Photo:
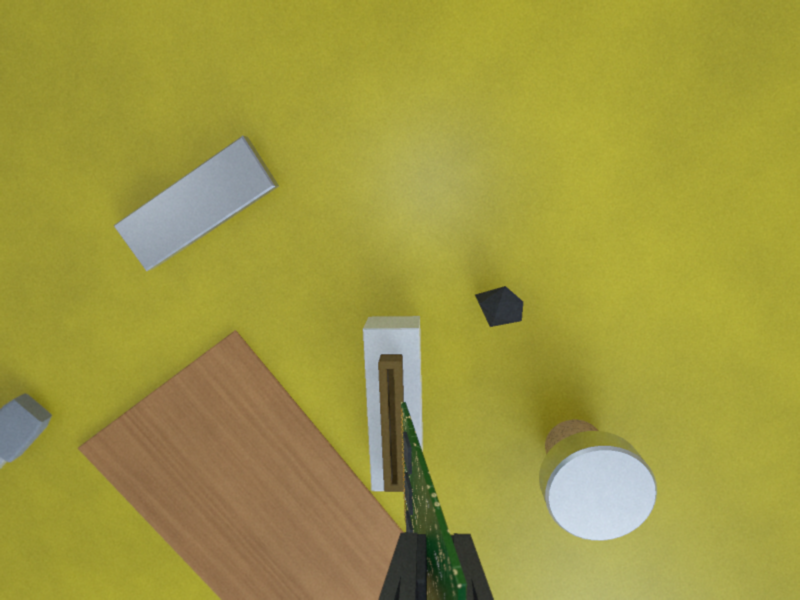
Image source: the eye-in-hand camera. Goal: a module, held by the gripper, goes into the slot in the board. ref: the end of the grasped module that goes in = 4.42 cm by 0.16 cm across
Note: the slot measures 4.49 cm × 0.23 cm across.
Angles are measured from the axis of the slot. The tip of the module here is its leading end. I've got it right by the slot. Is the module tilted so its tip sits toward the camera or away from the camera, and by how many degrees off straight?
Tip toward the camera, 2°
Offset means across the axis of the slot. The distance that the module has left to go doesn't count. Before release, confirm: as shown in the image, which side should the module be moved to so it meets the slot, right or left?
Left
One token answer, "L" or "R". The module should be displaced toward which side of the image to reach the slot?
L
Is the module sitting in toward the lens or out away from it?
out
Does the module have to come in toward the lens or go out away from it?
in
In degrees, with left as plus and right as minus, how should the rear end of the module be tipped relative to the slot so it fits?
+13°
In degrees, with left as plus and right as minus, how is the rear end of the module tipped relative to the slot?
-13°
